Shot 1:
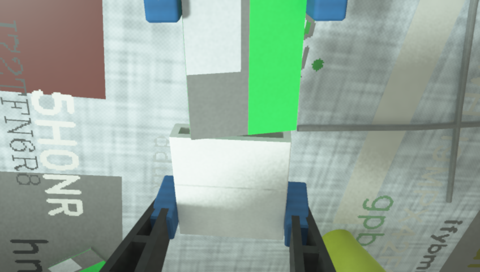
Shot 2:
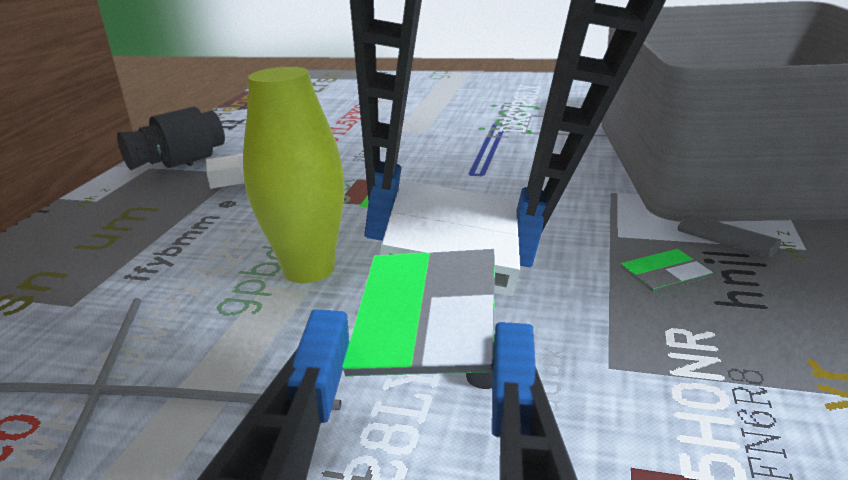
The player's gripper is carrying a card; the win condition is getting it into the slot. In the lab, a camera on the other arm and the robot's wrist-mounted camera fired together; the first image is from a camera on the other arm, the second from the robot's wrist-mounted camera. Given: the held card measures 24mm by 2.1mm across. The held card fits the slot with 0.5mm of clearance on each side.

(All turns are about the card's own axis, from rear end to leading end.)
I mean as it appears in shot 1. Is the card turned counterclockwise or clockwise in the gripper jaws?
Counterclockwise

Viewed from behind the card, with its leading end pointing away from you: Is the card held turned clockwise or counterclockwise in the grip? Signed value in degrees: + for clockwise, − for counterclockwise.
-8

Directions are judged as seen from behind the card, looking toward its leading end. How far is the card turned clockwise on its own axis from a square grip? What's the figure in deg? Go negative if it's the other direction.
-8
